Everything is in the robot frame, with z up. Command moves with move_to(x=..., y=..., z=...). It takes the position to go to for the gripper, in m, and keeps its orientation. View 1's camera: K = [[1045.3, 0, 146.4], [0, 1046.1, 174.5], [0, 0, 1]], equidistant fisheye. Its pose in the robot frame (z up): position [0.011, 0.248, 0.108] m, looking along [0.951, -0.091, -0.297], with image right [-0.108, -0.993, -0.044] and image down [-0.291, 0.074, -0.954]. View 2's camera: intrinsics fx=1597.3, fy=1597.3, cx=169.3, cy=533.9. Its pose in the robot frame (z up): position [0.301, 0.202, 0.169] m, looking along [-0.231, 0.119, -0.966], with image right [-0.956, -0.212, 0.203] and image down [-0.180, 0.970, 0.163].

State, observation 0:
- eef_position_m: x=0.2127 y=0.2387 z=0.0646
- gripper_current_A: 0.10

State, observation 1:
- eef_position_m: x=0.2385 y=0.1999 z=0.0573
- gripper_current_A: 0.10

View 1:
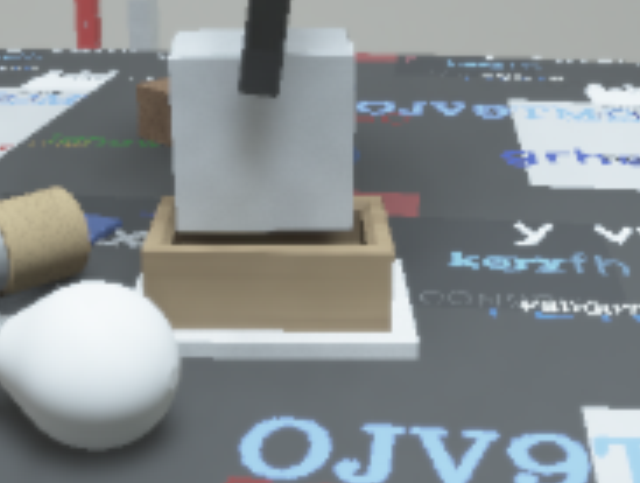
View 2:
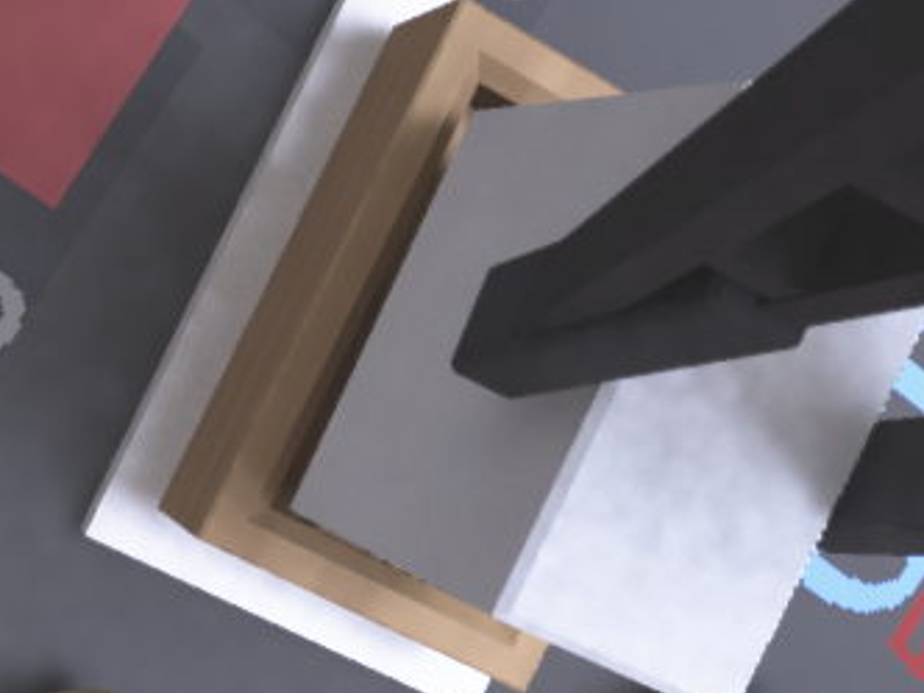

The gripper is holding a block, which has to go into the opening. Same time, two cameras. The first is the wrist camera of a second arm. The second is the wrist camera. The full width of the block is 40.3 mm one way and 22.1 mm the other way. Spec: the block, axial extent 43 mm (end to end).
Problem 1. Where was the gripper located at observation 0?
x=0.2127 y=0.2387 z=0.0646

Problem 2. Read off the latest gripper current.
0.10 A

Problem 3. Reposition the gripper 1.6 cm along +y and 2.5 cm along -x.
move_to(x=0.2135, y=0.2159, z=0.0573)
